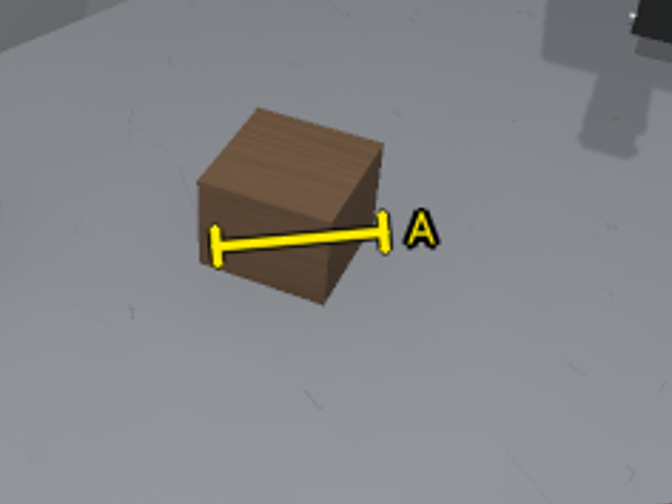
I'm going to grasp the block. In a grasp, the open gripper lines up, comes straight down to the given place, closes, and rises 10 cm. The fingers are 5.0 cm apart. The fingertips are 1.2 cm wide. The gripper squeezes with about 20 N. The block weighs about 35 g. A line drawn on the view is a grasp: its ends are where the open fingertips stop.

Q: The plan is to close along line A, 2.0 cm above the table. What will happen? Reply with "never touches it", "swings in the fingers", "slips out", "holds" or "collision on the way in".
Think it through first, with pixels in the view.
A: Open fingertips: [216, 246] and [383, 231]
Way in: clear.
The fingers overlap it by 1.3 cm from their tips.
They meet a corner or a slope.
That's too steep for friction to hold.
Answer: slips out
